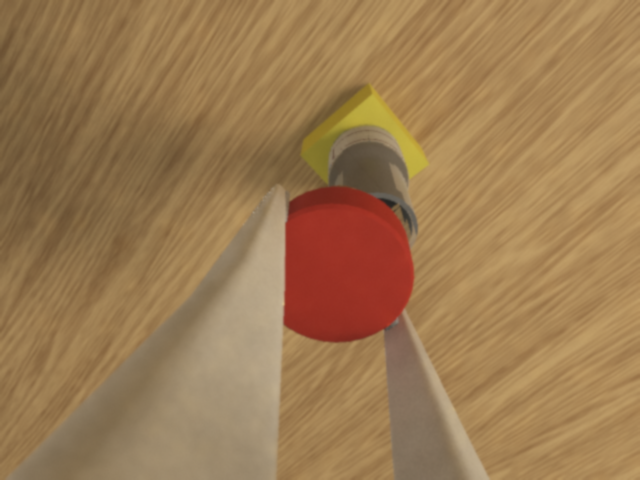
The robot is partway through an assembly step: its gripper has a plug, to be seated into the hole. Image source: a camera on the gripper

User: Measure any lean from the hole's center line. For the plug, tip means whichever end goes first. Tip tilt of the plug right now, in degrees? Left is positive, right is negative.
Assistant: -2°

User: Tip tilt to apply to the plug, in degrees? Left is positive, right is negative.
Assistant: +2°

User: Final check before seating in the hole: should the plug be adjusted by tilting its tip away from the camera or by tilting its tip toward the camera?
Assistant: It should be adjusted by tilting its tip 4° toward the camera.

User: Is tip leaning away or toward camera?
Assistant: away

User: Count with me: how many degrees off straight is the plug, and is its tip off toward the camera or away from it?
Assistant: 4 degrees, away from the camera.

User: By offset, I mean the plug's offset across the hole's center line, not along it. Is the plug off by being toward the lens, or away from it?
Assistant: Toward the lens, 23.4 mm.

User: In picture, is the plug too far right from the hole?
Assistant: No

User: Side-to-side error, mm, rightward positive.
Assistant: -13.1 mm
